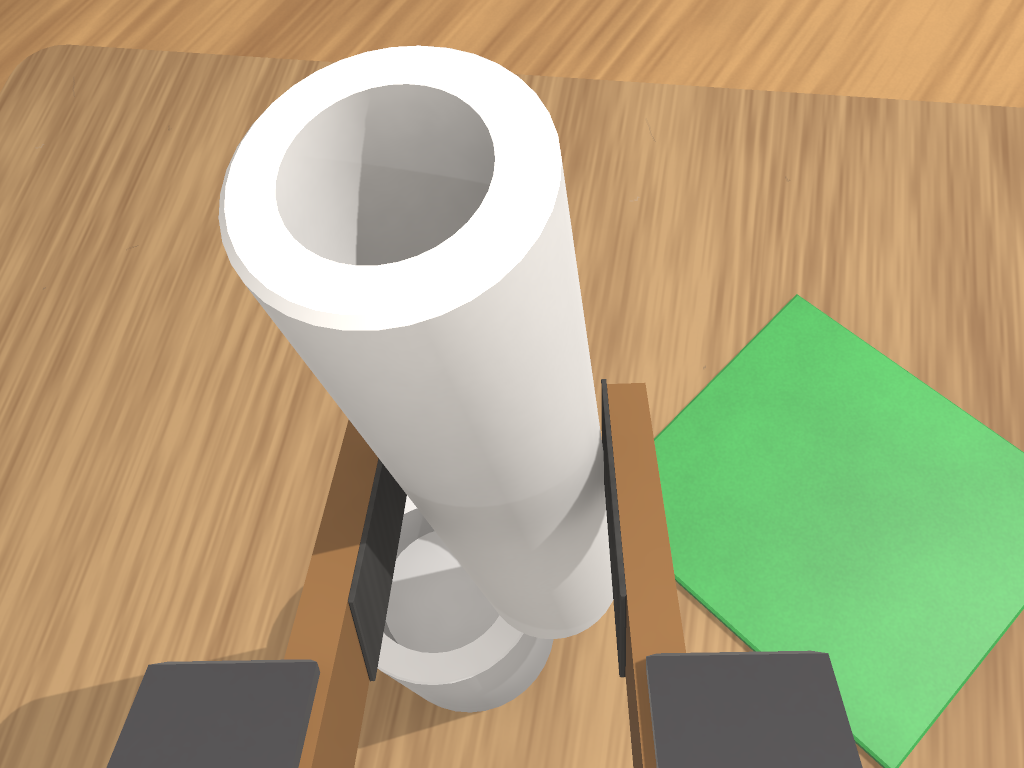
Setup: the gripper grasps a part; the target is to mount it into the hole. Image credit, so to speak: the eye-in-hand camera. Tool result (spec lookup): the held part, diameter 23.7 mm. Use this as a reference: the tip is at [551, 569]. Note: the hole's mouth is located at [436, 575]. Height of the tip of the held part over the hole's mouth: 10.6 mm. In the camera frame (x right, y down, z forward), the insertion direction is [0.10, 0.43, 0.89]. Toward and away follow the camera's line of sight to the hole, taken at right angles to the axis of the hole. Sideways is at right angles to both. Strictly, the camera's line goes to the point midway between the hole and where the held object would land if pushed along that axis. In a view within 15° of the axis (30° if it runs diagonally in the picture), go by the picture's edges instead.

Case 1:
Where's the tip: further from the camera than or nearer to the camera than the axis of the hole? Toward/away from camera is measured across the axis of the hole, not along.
Nearer
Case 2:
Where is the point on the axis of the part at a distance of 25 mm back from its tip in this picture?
[534, 528]
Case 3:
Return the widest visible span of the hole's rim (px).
153 px
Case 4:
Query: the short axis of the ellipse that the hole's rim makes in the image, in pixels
143 px
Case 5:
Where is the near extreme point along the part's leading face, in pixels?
[583, 630]
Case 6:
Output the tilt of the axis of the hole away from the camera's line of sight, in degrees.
17.2 degrees
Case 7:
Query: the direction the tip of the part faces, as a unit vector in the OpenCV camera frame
[0.15, 0.43, 0.89]
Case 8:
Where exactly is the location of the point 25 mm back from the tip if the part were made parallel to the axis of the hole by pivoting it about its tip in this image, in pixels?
[541, 528]
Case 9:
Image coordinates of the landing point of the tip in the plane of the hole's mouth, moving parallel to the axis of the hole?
[554, 583]
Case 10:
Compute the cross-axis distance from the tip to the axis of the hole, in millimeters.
22.2 mm
